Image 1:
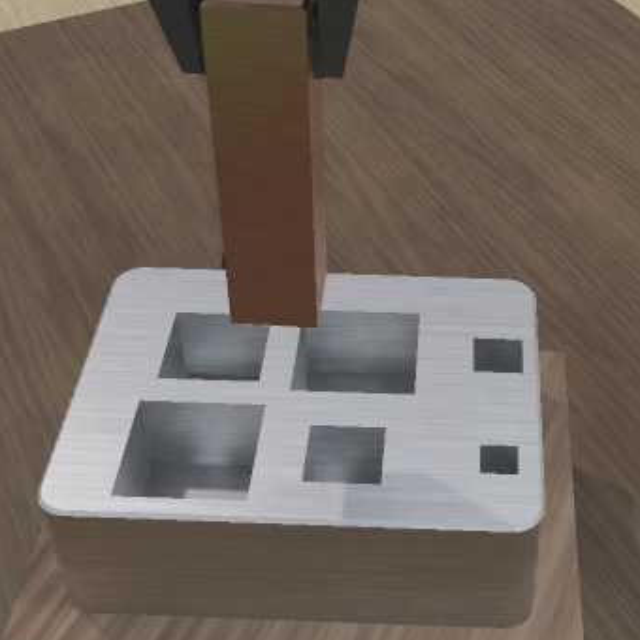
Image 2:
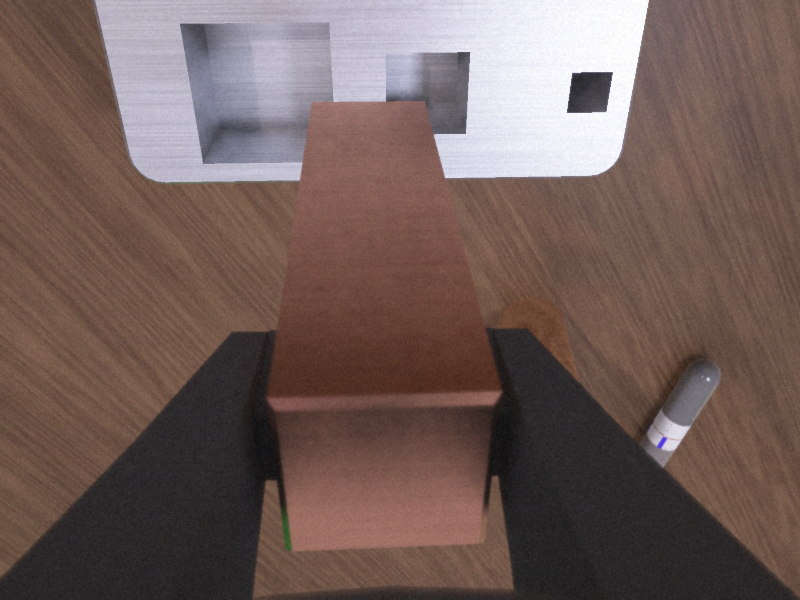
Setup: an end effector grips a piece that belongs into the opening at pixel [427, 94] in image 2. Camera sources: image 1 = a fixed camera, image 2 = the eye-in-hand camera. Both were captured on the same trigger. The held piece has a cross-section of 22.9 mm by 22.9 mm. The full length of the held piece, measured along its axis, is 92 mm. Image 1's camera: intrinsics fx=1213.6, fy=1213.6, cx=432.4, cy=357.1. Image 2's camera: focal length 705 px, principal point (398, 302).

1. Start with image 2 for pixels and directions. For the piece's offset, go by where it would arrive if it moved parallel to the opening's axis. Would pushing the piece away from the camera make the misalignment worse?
No
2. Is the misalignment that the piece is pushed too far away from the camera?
No
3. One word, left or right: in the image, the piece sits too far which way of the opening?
left
